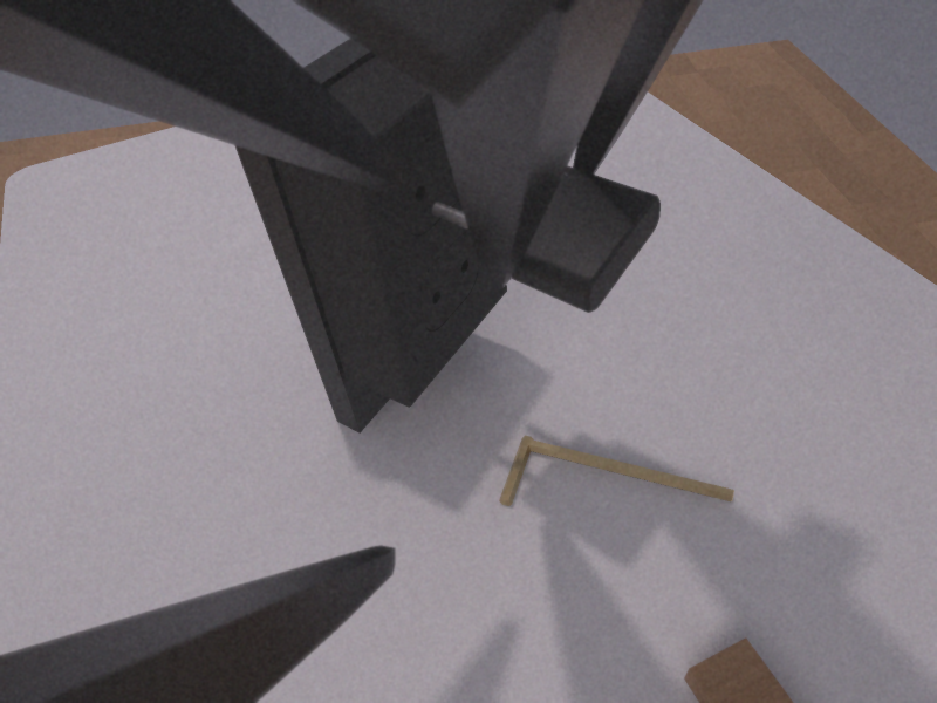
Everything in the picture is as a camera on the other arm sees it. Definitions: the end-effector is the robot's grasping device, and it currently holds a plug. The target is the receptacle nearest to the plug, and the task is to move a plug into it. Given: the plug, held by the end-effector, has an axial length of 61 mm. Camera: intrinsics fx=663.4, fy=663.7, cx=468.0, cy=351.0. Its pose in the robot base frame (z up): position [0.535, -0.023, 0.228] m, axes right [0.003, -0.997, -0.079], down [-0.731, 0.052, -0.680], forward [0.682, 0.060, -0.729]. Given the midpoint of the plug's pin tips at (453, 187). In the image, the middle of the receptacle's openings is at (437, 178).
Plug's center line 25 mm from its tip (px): (518, 212)
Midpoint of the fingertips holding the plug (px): (541, 228)
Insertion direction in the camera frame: [-0.84, -0.34, 0.41]
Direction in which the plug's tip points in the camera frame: [-0.78, -0.41, 0.47]
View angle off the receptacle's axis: 58°
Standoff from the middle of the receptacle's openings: 6.0 mm
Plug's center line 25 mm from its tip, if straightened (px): (523, 208)
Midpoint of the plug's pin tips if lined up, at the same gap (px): (453, 182)
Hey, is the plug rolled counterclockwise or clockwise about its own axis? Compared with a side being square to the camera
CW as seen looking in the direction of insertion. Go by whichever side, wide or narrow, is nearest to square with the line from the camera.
Clockwise
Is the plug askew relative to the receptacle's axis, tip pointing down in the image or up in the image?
Up
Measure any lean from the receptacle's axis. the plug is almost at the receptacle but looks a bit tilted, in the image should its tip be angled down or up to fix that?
its tip should be angled down.
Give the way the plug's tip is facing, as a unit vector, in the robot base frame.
[0.62, 0.78, 0.00]
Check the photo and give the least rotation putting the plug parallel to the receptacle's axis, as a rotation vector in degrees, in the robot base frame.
[0, 0, 7]
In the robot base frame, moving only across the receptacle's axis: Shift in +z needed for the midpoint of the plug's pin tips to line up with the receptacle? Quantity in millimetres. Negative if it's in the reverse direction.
+1.9
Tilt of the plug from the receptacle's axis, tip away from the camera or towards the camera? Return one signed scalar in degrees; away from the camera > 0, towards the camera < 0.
+5
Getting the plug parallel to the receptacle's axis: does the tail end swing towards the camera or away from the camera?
Away
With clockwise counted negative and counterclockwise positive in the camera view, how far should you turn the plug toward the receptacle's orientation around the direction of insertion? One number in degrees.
-13°
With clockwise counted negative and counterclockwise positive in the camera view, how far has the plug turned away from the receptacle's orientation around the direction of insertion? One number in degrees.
+13°
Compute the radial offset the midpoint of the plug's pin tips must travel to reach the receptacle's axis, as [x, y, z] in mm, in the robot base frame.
[0.0, 0.0, 1.9]
